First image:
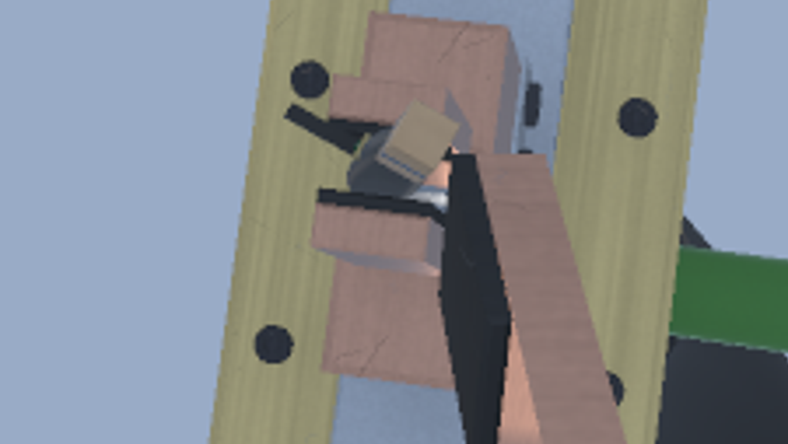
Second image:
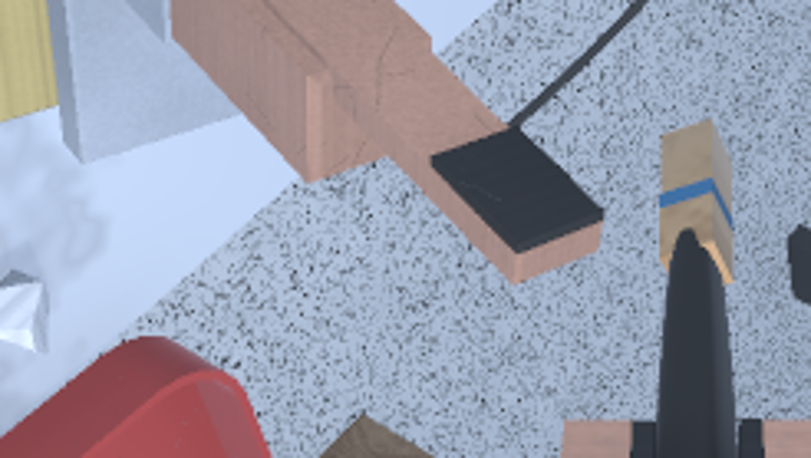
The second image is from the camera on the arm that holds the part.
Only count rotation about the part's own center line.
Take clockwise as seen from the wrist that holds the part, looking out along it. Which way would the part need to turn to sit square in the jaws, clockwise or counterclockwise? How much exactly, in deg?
Clockwise, 22 degrees
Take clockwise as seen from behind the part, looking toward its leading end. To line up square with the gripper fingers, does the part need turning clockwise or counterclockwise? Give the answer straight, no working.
Clockwise
